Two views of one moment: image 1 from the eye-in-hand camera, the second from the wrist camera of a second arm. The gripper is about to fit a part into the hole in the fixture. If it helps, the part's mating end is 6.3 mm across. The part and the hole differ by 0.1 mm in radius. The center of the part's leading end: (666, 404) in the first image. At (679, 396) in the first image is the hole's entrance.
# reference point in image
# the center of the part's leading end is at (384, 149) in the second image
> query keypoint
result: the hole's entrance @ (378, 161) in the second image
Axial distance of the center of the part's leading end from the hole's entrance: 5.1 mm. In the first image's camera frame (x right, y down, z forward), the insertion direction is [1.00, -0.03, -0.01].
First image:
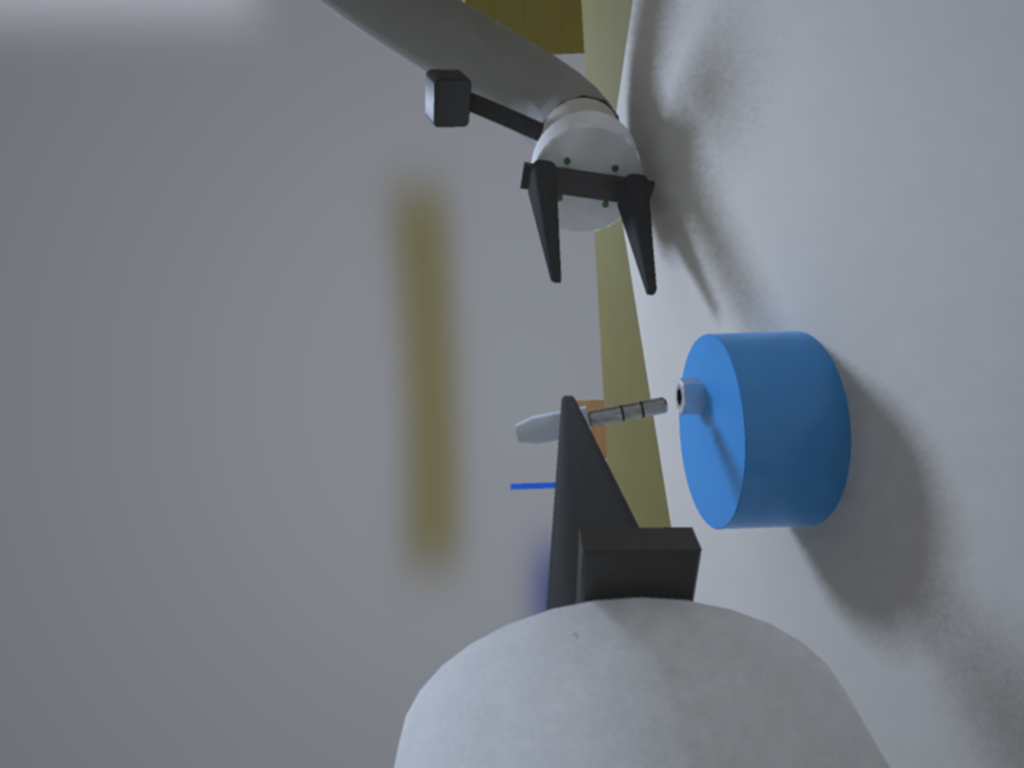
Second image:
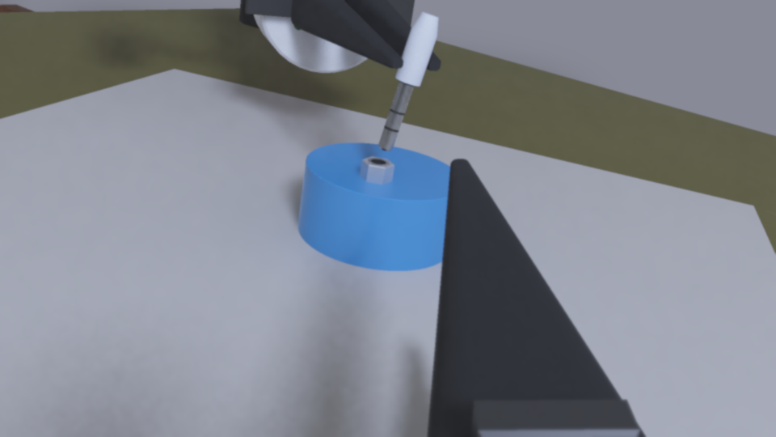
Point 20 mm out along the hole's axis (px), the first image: (626, 398)
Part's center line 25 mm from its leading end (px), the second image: (403, 93)
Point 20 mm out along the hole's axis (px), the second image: (385, 116)
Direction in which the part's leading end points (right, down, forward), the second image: [-0.32, 0.90, 0.31]
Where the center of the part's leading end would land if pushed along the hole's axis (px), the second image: (382, 160)
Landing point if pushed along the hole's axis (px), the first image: (679, 404)
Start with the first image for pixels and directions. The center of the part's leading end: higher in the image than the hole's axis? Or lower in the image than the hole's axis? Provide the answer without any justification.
Lower
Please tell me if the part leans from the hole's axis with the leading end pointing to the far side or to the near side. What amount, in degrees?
4° to the near side
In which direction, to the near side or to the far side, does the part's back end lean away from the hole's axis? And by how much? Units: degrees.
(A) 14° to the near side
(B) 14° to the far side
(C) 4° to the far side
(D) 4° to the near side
C
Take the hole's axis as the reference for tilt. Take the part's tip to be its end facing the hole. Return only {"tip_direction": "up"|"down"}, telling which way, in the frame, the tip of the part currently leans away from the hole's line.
{"tip_direction": "up"}
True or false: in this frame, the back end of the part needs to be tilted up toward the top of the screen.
True
